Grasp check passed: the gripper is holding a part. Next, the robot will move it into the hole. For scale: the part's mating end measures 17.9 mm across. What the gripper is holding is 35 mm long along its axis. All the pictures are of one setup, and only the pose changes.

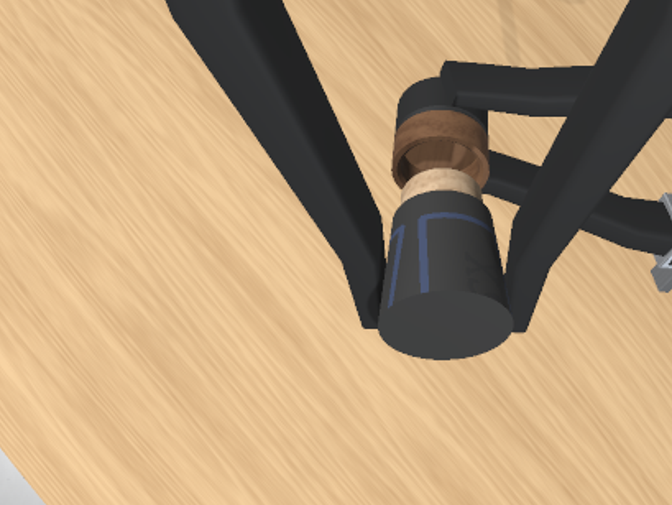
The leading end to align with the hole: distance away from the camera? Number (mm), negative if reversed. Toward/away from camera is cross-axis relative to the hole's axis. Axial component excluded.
3.0

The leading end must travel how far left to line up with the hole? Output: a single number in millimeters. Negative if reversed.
0.5
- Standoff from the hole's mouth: 10.3 mm

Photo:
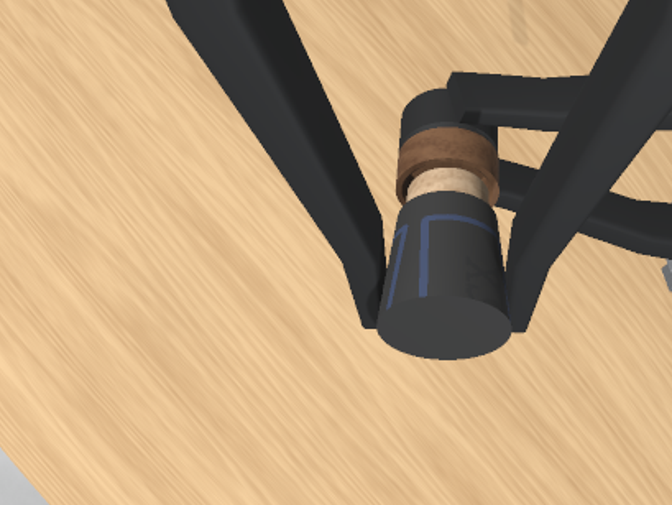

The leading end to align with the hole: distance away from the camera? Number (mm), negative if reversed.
0.1

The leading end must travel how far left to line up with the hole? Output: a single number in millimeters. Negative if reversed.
0.2
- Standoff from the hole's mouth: 0.2 mm
